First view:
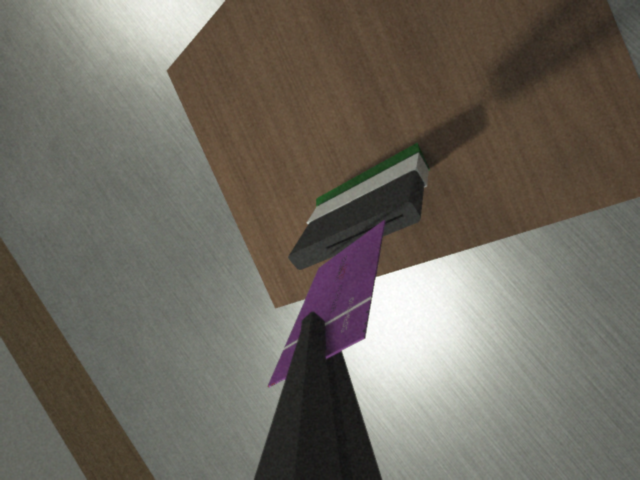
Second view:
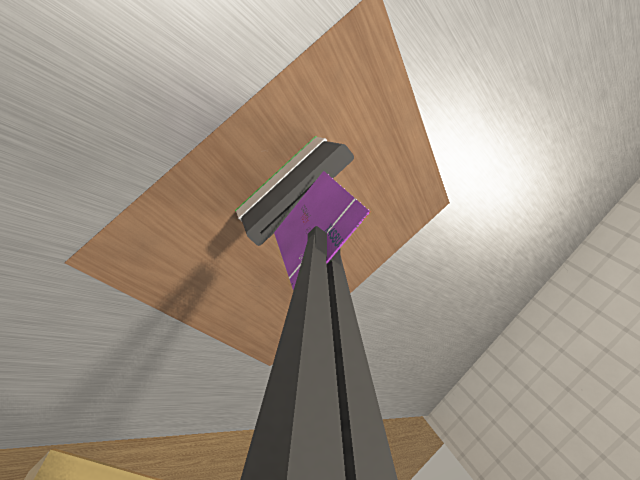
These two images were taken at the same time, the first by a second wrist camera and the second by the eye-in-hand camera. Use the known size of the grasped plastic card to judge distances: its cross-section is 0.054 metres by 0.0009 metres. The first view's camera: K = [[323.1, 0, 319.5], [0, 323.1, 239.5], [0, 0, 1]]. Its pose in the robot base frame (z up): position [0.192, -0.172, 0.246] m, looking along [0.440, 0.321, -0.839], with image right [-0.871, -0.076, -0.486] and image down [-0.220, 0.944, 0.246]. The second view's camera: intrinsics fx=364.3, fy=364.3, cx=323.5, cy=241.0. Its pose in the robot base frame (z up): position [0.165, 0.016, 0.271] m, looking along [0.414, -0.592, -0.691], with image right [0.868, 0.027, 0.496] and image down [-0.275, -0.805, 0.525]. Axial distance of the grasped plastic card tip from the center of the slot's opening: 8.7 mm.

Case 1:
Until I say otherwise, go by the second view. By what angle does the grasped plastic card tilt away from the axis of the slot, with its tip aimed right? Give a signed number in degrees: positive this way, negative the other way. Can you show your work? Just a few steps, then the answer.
Tip at [298, 202]
50 mm back along its center line: [315, 228]
If it were straight, that would be at [319, 221]
The difference has a component of 4.3 px left
At about 1.74 px/mm, that's 4.3 / 1.74 = 2.5 mm
Its rear end leans asin(2.5 / 50) = 3° that way, so its tip points right
Final answer: 3
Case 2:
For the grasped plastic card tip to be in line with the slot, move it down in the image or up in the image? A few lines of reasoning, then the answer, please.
Tip at [298, 202], slot at [289, 207]
Gap along the axis ≈ 8.7 mm
Pushed straight in, it lands at [296, 200]
Its miss has a component of 6.6 px up in the image
Scale that way ≈ 1.4 px/mm
Offset = 6.6 / 1.4 = 4.7 mm
Final answer: down
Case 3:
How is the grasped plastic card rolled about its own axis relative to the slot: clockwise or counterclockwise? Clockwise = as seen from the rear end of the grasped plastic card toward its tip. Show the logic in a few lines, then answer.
Across its tip, its midline runs from [275, 231] to [322, 172]
Matched to the slot, that would run from [270, 227] to [327, 177]
So it's rolled about 11° counterclockwise
Final answer: counterclockwise
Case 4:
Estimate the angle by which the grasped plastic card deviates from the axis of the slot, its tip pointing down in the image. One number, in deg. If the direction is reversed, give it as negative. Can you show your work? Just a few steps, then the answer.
Tip at [298, 202]
50 mm back along its center line: [315, 228]
If it were straight, that would be at [319, 221]
The difference has a component of 7.3 px down in the image
At about 1.74 px/mm, that's 7.3 / 1.74 = 4.2 mm
Its rear end leans asin(4.2 / 50) = 5° that way, so its tip points up in the image
Final answer: -5
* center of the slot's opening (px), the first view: [361, 233]
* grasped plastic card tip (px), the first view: [349, 245]
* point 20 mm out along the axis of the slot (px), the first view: [354, 252]
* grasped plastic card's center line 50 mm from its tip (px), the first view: [331, 301]
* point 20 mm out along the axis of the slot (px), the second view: [295, 213]
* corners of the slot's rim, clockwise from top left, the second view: [260, 232], [316, 180], [317, 182], [262, 233]
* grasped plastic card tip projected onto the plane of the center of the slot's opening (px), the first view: [352, 237]
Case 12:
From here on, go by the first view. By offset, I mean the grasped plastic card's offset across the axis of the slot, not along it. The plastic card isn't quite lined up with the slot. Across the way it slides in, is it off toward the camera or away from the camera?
away
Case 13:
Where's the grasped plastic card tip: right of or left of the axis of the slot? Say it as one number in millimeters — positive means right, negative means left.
-4.1
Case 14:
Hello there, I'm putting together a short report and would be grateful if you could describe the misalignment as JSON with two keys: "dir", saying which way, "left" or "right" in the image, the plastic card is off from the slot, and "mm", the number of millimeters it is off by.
{"dir": "left", "mm": 4.1}
